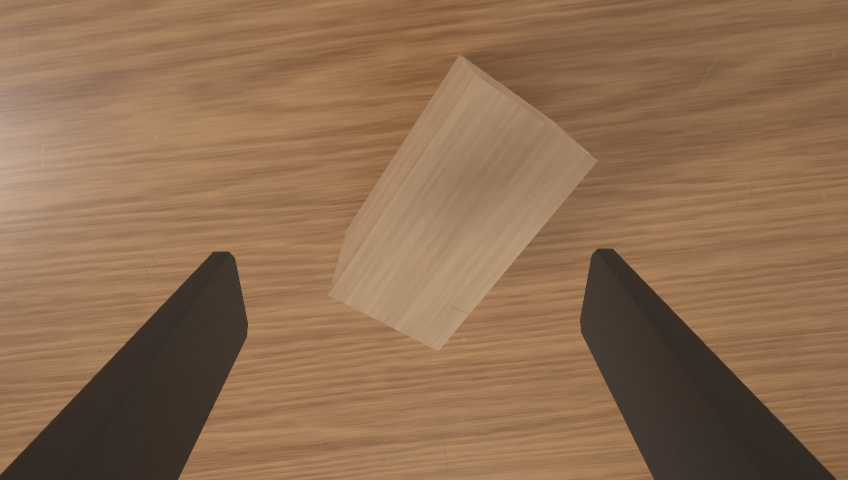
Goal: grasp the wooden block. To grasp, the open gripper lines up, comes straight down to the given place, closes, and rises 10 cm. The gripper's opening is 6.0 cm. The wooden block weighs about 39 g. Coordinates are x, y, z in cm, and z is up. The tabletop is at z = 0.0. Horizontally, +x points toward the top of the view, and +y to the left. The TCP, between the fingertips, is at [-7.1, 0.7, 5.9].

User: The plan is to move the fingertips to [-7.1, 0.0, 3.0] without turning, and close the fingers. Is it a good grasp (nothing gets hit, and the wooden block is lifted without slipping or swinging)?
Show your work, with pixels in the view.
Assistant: Open fingertips: [315, 223] and [576, 221]
Their height above the table: 3.0 cm
Way in: clear.
The fingers overlap it by 0.6 cm from their tips.
Width at the pads: 4.6 cm
Once gripped, the pads press on it head-on.
Weight: about 39 g
Center of mass: [449, 201], 0.0 cm horizontally from the middle of where it's gripped
The pads can hold that.
Answer: Yes

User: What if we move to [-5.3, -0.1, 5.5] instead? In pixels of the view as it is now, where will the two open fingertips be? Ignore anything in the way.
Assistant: [279, 184] and [641, 182]

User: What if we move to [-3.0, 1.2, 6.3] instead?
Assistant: [146, 42] and [610, 42]

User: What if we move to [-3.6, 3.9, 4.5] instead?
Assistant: [42, 69] and [405, 69]

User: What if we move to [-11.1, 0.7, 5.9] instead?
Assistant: [274, 454] and [556, 449]

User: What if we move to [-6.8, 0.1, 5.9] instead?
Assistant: [276, 277] and [624, 274]

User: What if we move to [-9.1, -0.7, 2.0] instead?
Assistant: [356, 274] and [581, 272]

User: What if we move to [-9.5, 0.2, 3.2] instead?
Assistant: [313, 312] and [556, 310]
